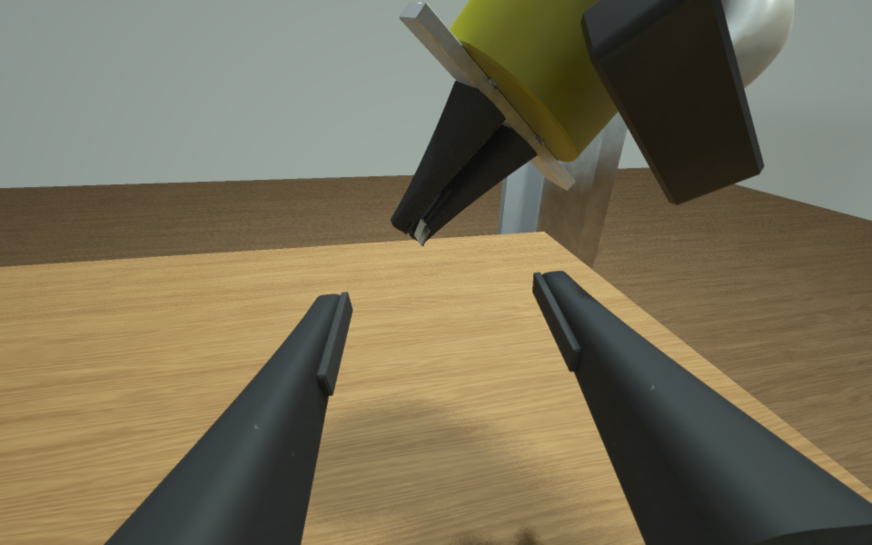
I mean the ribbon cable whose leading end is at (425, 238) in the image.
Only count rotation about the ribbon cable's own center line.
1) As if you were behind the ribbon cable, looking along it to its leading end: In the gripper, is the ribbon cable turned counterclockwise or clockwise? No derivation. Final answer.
clockwise
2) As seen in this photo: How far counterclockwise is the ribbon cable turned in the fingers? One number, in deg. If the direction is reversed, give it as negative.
19.1
